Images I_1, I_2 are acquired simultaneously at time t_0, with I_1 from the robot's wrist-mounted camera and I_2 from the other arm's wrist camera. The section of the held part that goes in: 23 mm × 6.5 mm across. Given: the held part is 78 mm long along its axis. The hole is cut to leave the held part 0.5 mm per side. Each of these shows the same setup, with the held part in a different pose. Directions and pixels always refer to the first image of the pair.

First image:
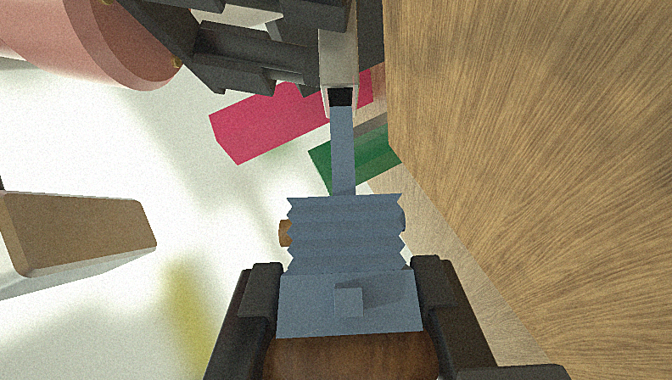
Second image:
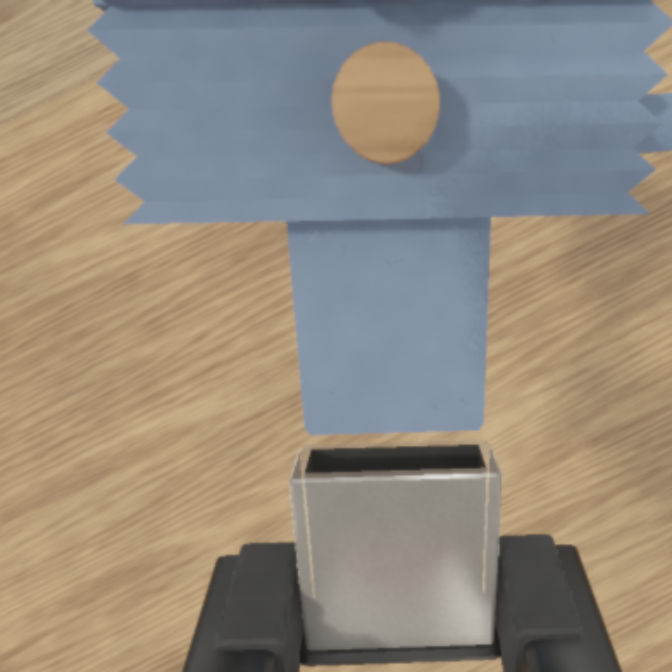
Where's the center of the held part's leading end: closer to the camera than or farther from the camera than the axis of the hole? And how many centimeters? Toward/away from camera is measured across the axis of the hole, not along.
0.0 cm
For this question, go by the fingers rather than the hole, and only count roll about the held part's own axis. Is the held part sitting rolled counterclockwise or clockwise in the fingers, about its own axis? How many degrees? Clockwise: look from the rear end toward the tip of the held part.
0°
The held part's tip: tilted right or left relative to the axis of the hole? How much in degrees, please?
0°
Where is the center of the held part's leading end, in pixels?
(341, 119)
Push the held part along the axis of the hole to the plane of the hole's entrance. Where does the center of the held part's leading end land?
(340, 103)
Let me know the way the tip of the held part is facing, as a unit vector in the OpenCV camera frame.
[-0.04, -0.99, 0.09]

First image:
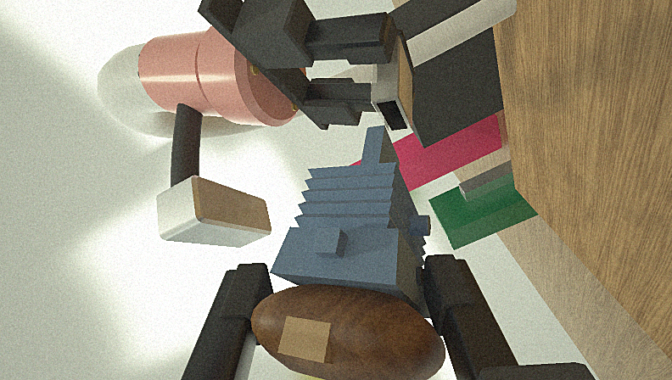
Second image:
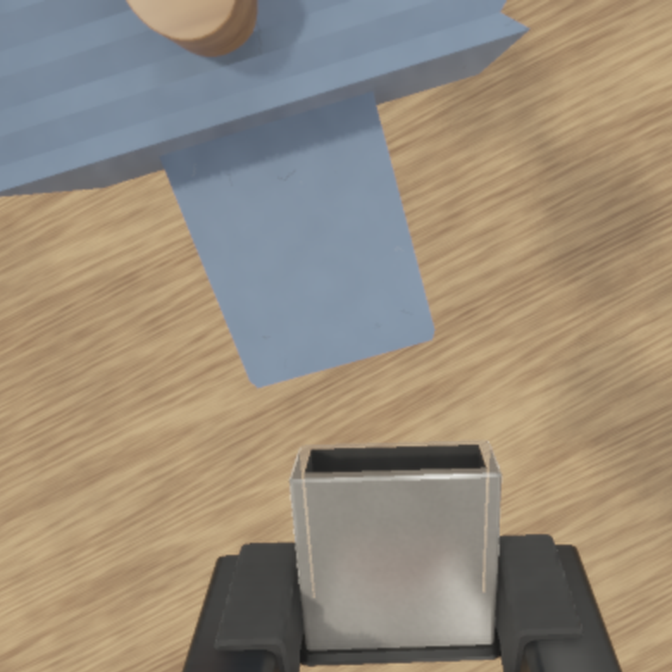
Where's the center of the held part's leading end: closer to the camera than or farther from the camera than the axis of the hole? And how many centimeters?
Closer, 0.5 cm
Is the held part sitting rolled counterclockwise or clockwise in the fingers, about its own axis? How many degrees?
Counterclockwise, 22°
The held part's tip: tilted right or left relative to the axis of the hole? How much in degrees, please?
Right, 5°
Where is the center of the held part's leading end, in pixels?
(384, 144)
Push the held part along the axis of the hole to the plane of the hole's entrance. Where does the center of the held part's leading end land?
(385, 110)
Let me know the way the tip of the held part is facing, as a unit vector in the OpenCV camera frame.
[0.17, -0.87, 0.47]

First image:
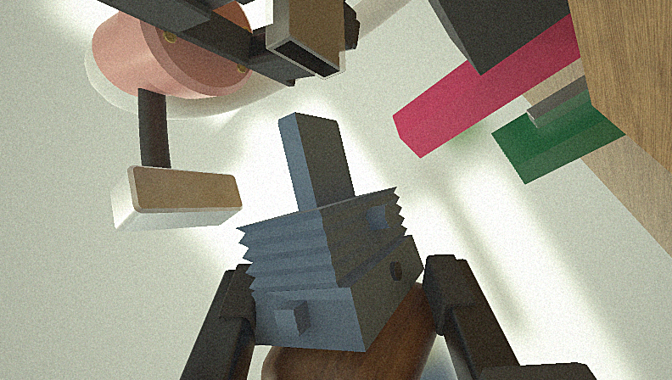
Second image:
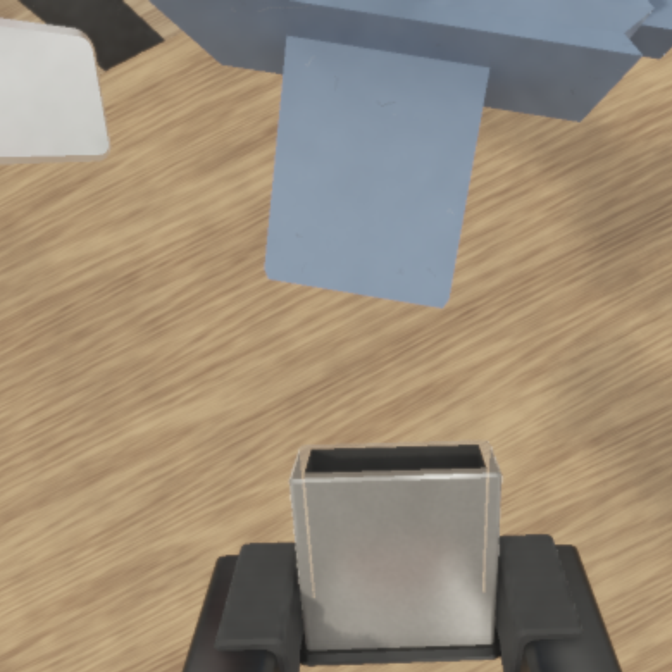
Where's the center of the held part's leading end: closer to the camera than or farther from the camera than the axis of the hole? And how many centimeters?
Closer, 0.5 cm
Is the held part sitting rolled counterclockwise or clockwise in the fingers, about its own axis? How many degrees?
Counterclockwise, 30°
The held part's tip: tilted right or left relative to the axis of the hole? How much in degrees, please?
Left, 12°
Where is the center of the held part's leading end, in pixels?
(309, 119)
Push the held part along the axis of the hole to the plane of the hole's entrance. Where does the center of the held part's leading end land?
(307, 52)
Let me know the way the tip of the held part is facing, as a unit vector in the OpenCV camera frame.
[-0.23, -0.97, 0.01]

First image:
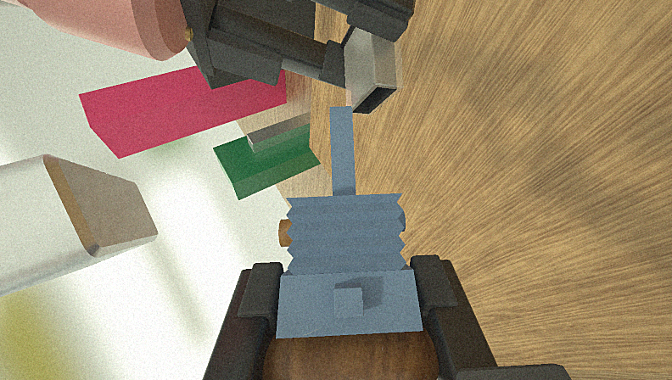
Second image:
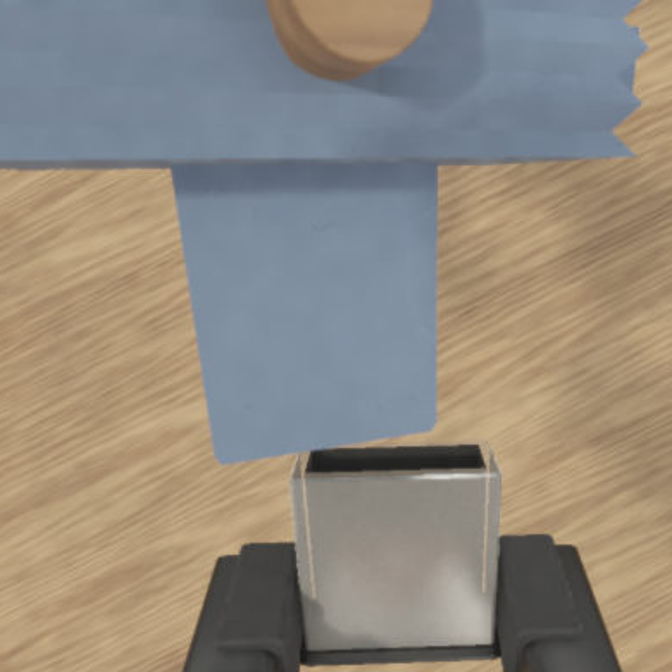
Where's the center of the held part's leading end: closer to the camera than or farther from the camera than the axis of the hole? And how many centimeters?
Closer, 1.2 cm
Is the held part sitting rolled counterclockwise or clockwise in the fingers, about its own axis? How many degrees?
0°
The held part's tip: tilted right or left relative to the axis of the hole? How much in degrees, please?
0°
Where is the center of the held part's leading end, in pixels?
(341, 119)
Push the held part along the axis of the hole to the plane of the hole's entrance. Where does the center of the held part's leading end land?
(339, 89)
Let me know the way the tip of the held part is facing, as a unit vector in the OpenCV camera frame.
[-0.04, -0.99, 0.09]

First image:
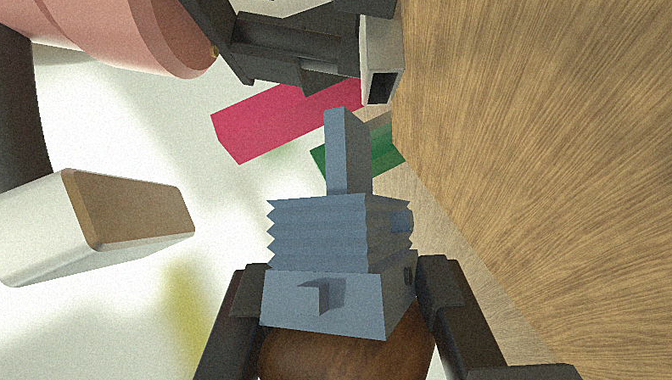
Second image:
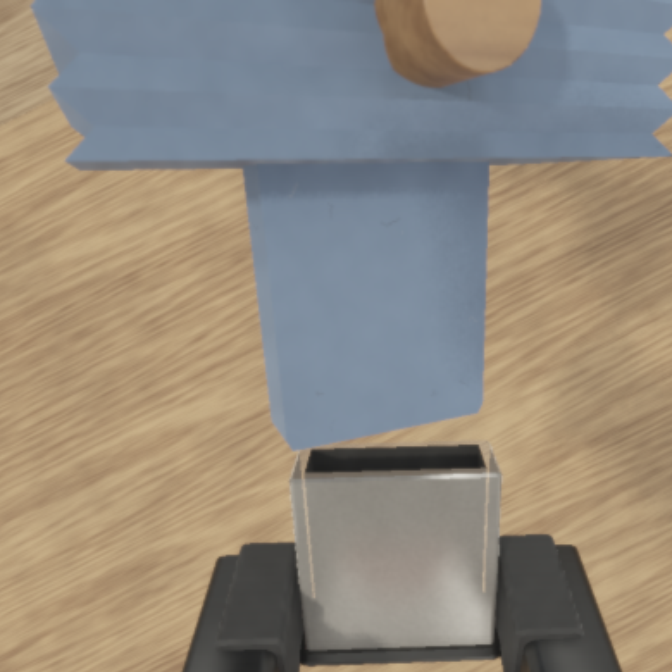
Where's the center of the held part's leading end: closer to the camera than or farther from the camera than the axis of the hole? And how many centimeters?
Closer, 0.3 cm
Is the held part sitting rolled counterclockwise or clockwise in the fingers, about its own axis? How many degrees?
Counterclockwise, 24°
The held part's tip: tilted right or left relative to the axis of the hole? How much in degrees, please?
0°
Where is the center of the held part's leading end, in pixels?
(348, 119)
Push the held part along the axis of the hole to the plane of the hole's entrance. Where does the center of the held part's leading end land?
(347, 89)
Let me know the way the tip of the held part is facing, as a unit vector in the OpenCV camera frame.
[-0.04, -0.99, 0.10]

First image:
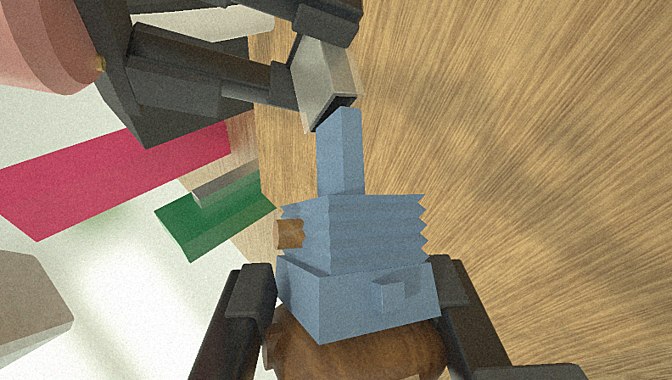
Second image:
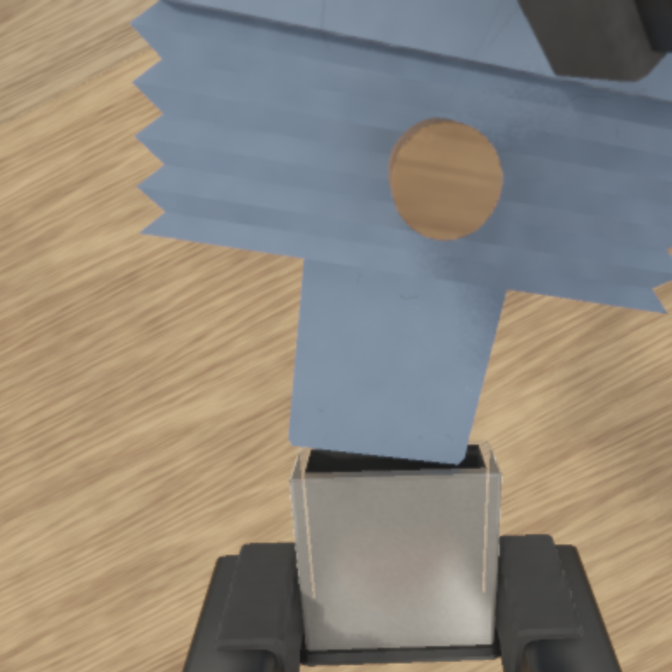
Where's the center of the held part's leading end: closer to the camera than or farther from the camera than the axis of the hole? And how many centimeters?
Closer, 0.2 cm
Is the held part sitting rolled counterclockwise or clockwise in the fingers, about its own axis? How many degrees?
Clockwise, 24°
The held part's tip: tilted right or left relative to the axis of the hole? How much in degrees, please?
Right, 11°
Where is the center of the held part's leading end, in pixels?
(336, 119)
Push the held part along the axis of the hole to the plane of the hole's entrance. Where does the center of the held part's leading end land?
(334, 112)
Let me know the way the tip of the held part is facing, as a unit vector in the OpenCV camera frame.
[-0.04, -0.99, 0.09]
